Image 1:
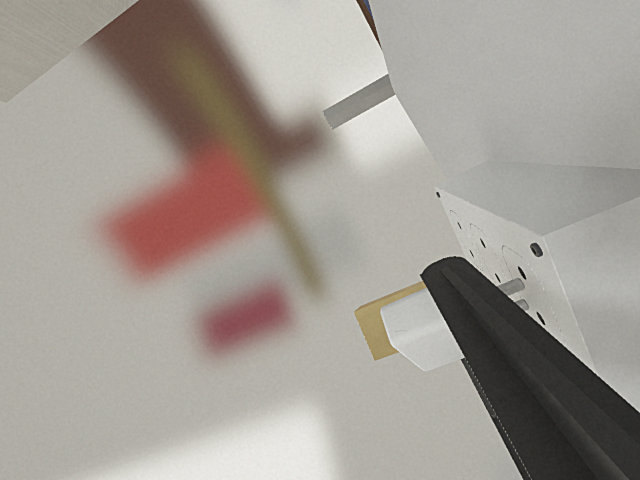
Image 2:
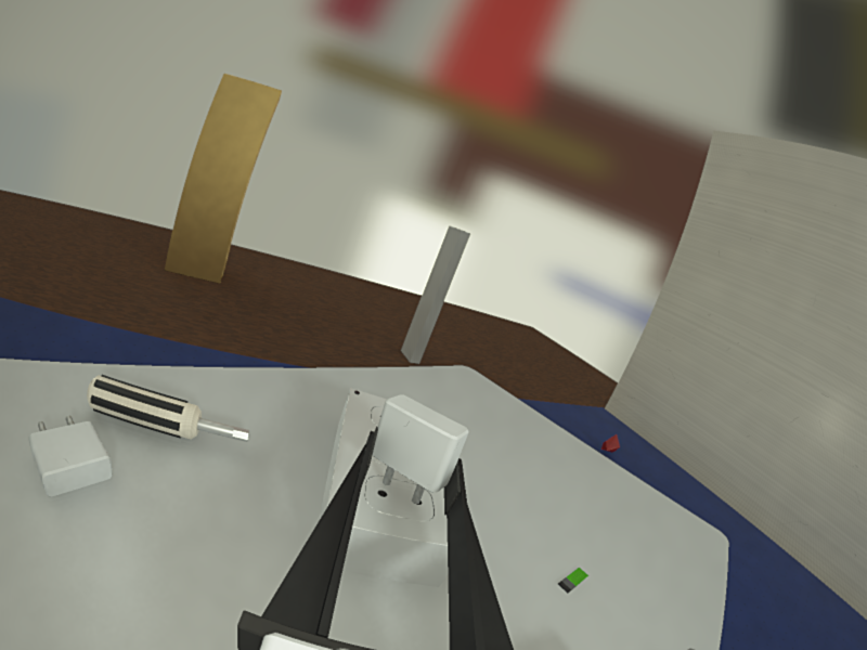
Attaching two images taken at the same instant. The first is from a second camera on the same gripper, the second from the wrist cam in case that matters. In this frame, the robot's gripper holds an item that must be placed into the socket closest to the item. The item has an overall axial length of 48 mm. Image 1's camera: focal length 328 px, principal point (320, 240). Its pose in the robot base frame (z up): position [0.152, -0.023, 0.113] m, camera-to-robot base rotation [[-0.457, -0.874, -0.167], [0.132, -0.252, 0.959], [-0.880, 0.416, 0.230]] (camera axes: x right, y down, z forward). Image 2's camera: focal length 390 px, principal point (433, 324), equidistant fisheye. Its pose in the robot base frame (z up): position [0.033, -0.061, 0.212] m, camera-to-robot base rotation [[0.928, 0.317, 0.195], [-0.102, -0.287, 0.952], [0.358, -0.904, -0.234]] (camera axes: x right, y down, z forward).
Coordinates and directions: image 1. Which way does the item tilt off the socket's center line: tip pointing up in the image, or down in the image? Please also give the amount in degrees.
1° up
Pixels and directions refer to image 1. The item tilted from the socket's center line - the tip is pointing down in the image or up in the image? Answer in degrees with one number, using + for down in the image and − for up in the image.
-1
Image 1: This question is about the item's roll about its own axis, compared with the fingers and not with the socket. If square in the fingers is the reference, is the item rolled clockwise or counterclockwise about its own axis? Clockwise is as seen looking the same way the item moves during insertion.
clockwise
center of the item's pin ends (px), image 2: (400, 492)
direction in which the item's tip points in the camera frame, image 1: [0.84, -0.45, -0.29]
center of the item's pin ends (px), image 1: (524, 293)
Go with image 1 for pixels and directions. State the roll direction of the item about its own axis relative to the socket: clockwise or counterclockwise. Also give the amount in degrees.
37° clockwise
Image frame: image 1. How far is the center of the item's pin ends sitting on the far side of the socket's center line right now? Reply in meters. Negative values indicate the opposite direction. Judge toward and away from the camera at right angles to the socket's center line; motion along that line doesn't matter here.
0.003
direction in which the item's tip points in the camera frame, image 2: [-0.30, 0.94, 0.19]
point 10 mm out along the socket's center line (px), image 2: (406, 484)
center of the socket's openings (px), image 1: (531, 295)
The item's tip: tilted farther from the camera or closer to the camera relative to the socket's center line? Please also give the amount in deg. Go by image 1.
5° closer
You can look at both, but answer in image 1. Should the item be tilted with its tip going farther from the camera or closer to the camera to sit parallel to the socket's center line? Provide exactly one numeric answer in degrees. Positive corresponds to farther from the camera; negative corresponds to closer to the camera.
5
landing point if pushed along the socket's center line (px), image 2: (399, 494)
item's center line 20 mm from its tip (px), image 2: (410, 462)
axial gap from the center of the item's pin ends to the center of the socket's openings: 0.001 m
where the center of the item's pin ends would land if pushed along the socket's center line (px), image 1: (527, 292)
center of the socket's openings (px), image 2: (400, 497)
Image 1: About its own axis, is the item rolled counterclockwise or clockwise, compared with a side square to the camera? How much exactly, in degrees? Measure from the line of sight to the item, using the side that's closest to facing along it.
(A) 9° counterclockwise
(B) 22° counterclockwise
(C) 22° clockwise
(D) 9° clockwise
B
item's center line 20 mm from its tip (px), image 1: (470, 315)
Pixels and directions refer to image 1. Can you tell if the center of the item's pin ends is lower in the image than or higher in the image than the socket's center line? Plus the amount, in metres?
0.001 m higher
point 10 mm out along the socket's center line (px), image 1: (503, 306)
